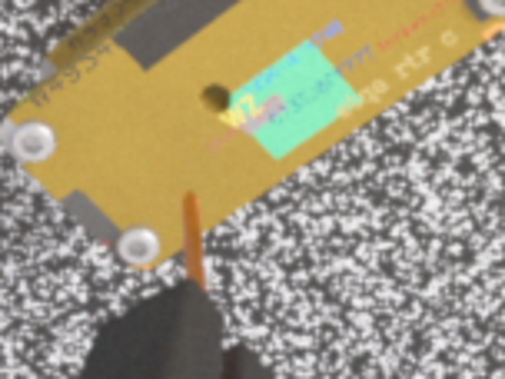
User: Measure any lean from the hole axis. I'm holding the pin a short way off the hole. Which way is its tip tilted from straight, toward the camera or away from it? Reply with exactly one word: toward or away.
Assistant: away
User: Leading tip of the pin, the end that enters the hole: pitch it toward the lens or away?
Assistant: Toward the lens
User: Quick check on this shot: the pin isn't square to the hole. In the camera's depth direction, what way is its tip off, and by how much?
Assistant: Away from the camera, 8°
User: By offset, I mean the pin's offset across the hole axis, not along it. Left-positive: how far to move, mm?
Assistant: -1.2 mm
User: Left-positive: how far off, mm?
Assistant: 1.2 mm
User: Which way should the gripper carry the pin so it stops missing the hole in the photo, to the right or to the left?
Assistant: It should carry it to the right.
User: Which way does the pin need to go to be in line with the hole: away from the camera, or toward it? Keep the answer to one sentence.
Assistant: It needs to go toward the camera.
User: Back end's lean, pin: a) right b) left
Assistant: a
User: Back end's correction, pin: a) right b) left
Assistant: b
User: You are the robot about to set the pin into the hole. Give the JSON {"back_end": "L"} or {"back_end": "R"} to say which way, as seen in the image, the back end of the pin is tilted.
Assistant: {"back_end": "R"}
